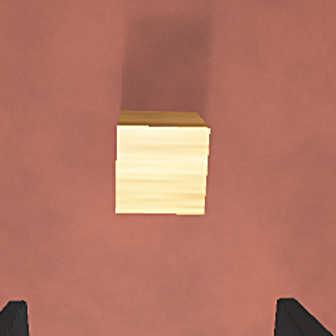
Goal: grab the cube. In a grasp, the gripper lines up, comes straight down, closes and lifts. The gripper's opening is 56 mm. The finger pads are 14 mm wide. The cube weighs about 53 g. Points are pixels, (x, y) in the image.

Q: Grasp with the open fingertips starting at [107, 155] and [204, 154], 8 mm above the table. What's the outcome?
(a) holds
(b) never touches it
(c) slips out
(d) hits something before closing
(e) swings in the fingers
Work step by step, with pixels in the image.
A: Way in: clear.
The fingers overlap it by 36 mm from their tips.
Width at the pads: 44 mm
Once gripped, the pads press on it head-on.
Weight: about 53 g
Center of mass: [159, 158], 2 mm horizontally from the middle of where it's gripped
The pads can hold that.
Answer: a
